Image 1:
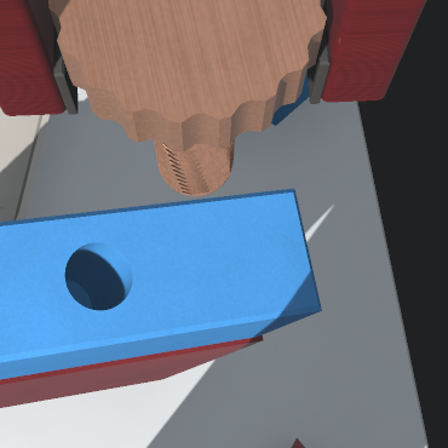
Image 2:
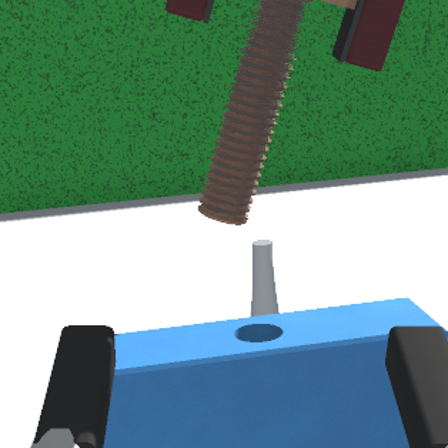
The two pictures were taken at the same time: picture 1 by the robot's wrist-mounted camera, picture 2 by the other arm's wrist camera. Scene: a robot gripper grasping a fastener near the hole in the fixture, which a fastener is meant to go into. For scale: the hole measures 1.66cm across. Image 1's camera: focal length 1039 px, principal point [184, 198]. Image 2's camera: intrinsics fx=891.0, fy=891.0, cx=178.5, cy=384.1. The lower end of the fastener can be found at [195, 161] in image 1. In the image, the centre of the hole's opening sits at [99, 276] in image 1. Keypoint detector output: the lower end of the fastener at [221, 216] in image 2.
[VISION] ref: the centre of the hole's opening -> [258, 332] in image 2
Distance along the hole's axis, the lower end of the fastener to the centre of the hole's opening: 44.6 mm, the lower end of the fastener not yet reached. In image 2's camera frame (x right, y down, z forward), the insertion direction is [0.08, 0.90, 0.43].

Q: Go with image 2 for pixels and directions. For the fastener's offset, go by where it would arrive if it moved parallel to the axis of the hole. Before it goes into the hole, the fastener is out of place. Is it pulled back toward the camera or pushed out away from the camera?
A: Pulled back
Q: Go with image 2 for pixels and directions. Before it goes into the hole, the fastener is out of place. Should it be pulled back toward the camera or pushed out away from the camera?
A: Pushed out
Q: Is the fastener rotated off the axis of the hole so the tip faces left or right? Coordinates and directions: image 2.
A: left
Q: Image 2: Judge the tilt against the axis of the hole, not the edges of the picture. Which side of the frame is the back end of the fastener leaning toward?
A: Right
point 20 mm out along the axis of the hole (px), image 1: [119, 258]
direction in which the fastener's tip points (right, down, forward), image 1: [0.02, 0.27, 0.96]
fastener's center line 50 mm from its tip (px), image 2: [271, 43]
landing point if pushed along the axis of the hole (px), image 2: [229, 352]
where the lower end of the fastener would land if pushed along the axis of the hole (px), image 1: [139, 216]
